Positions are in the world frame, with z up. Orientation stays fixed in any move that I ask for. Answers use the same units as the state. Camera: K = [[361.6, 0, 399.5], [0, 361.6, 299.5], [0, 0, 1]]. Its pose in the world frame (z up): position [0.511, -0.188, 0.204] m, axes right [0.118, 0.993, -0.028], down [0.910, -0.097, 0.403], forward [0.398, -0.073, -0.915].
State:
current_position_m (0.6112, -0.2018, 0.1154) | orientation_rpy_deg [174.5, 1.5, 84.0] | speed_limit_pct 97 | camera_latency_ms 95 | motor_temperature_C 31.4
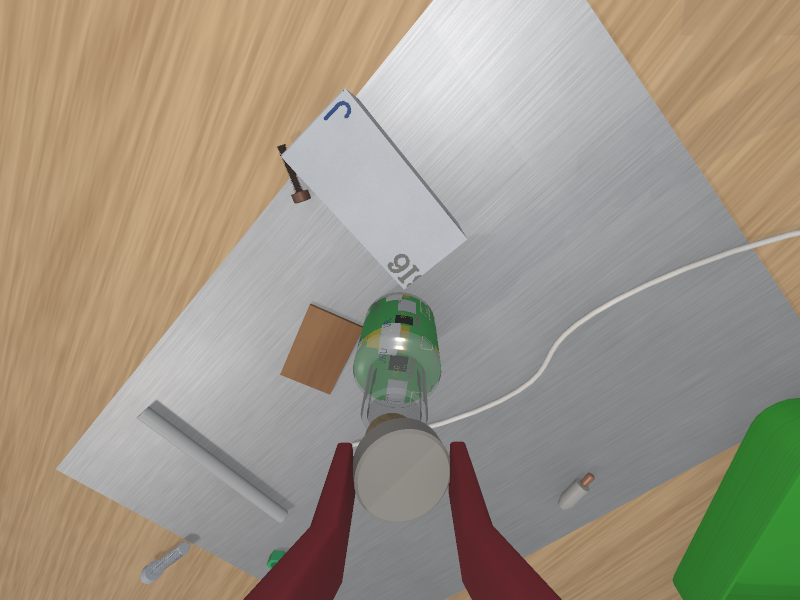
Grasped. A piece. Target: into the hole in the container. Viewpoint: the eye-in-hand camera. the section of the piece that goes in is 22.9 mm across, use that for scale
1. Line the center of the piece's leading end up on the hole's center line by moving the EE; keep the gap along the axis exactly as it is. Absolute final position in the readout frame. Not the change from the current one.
(0.6123, -0.2008, 0.1154)
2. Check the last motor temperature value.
31.4 C
